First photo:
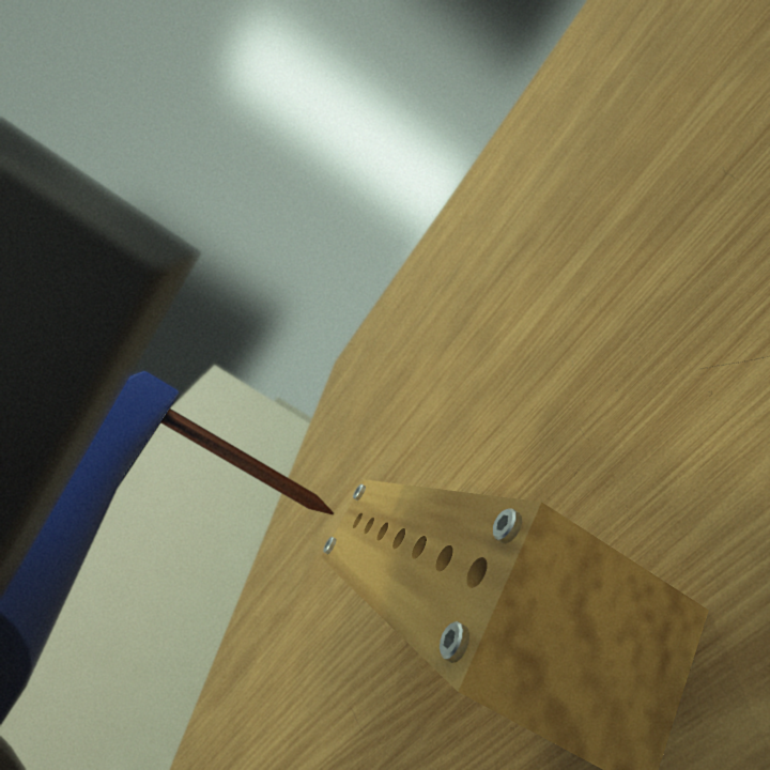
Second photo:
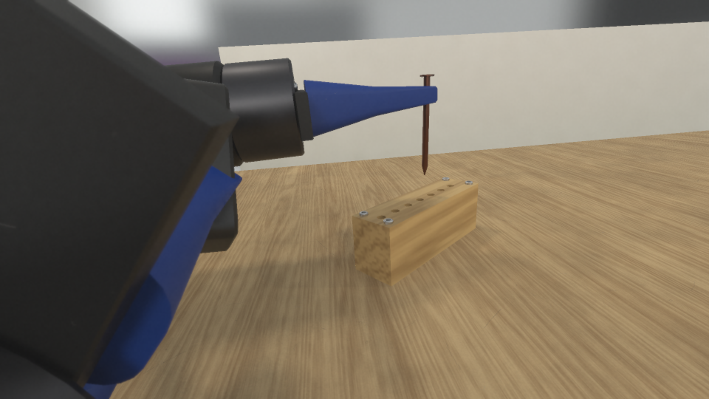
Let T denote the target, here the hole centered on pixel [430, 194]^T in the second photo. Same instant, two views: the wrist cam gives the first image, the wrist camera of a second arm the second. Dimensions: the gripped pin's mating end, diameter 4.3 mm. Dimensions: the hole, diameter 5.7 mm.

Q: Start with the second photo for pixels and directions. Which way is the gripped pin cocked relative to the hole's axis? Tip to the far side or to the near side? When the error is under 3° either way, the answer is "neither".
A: neither

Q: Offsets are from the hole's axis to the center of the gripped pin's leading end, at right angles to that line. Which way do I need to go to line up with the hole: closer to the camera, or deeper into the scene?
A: Deeper into the scene.

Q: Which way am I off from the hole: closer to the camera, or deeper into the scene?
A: Closer to the camera.

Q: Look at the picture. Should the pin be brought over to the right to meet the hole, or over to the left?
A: right

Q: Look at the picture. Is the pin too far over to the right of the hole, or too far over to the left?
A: left
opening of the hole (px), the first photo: (382, 531)
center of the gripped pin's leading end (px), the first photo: (333, 514)
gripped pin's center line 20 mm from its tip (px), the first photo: (268, 475)
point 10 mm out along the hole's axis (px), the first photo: (352, 513)
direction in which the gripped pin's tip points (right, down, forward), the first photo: [0.83, 0.54, 0.16]
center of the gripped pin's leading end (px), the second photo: (424, 174)
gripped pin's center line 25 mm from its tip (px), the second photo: (425, 140)
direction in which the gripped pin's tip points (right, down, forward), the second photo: [0.04, 0.95, 0.30]
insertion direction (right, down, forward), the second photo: [0.06, 0.95, 0.32]
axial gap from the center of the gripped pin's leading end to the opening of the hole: 15.7 mm
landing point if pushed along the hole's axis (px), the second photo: (424, 195)
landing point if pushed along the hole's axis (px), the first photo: (382, 542)
